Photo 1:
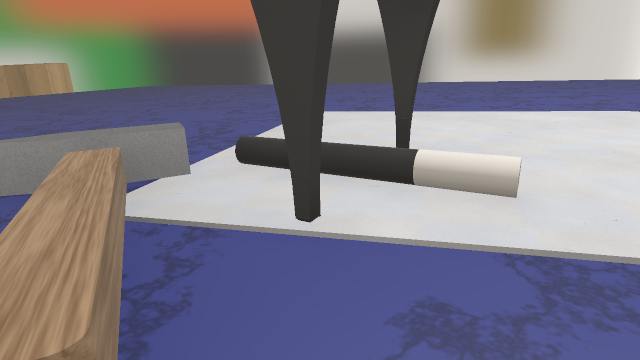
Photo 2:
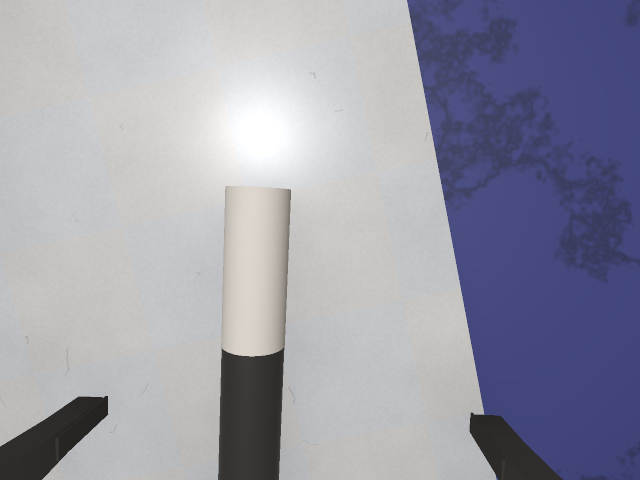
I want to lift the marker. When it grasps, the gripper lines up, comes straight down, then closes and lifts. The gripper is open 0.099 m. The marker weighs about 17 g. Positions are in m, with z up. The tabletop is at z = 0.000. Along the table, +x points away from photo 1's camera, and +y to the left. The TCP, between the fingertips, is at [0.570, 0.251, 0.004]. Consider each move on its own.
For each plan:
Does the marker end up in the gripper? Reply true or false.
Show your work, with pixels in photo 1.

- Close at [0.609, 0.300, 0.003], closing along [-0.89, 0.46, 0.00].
Open fingertips: [206, 186] and [312, 143]
Their height above the table: 0.003 m
Way in: clear.
The fingers overlap it by 0.013 m from their tips.
Width at the pads: 0.015 m
Once gripped, the pads press on it head-on.
Weight: about 17 g
Center of mass: [357, 161], 0.053 m horizontally from the middle of where it's gripped
The pads can hold that.
Answer: true

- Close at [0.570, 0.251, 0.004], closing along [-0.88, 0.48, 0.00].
Open fingertips: [313, 215] and [400, 153]
Their height above the table: 0.004 m
Way in: clear.
The fingers overlap it by 0.012 m from their tips.
Width at the pads: 0.015 m
Once gripped, the pads press on it head-on.
Weight: about 17 g
Center of mass: [357, 161], 0.009 m horizontally from the middle of where it's gripped
The pads can hold that.
Answer: true

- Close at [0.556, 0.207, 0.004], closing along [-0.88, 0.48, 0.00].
Open fingertips: [454, 226] and [488, 155]
Their height above the table: 0.004 m
Way in: clear.
The fingers overlap it by 0.012 m from their tips.
Width at the pads: 0.015 m
Once gripped, the pads press on it head-on.
Weight: about 17 g
Center of mass: [357, 161], 0.054 m horizontally from the middle of where it's gripped
The pads can hold that.
Answer: true

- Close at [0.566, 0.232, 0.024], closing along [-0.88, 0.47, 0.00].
Open fingertips: [372, 160] and [436, 118]
Their height above the table: 0.024 m
Way in: clear.
Between the pads: nothing. They close 0.008 m short of it.
Answer: false

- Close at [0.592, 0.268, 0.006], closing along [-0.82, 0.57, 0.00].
Open fingertips: [260, 189] and [372, 144]
Their height above the table: 0.006 m
Way in: clear.
The fingers overlap it by 0.011 m from their tips.
Width at the pads: 0.015 m
Once gripped, the pads press on it head-on.
Weight: about 17 g
Center of mass: [357, 161], 0.017 m horizontally from the middle of where it's gripped
The pads can hold that.
Answer: true
